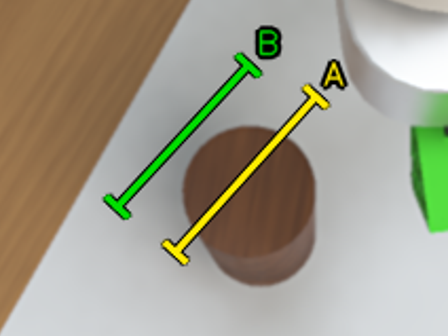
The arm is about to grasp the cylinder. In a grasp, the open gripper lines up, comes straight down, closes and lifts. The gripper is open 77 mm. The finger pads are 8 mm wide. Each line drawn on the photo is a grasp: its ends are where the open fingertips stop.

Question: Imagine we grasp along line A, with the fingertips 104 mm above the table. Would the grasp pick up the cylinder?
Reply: No.
